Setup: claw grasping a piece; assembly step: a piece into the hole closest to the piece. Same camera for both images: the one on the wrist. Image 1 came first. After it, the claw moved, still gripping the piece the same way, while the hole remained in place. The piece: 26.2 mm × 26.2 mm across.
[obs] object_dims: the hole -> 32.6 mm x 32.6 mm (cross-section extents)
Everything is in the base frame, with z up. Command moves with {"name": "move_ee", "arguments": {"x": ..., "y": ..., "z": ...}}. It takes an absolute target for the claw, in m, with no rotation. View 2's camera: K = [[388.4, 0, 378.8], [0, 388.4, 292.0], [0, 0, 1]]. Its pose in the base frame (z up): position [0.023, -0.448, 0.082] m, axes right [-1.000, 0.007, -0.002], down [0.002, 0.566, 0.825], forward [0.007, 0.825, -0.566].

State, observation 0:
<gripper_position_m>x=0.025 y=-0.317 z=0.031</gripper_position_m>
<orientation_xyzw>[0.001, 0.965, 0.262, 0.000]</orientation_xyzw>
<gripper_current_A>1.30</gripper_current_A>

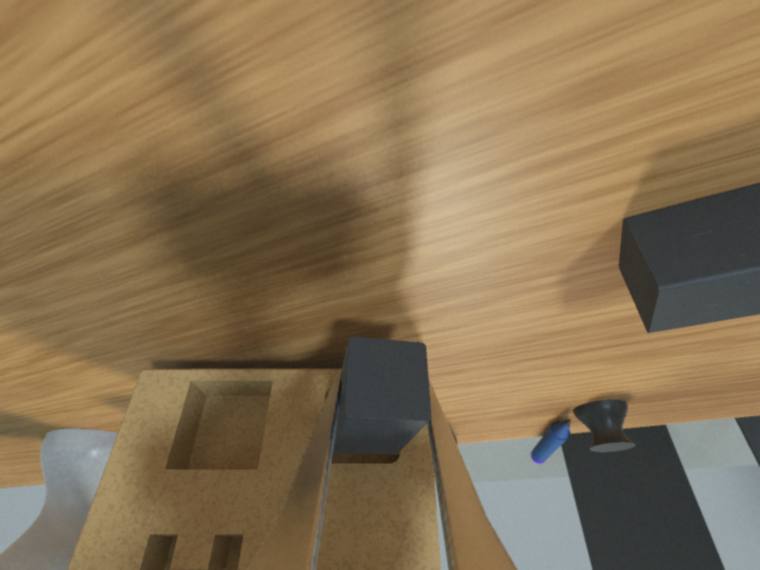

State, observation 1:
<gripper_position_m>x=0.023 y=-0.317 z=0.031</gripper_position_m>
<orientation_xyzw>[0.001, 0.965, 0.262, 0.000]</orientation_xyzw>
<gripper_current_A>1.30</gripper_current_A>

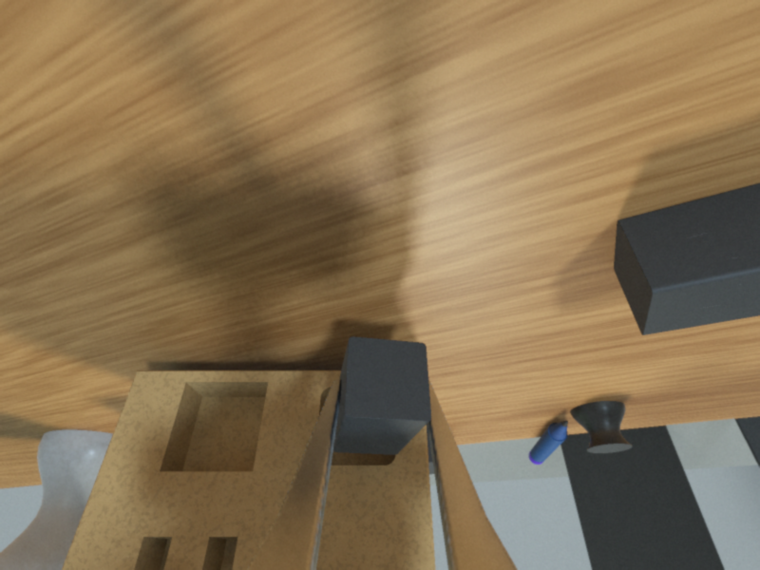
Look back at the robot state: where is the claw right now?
x=0.023 y=-0.317 z=0.031

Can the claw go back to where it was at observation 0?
{"name": "move_ee", "arguments": {"x": 0.025, "y": -0.317, "z": 0.031}}

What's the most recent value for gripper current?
1.30 A
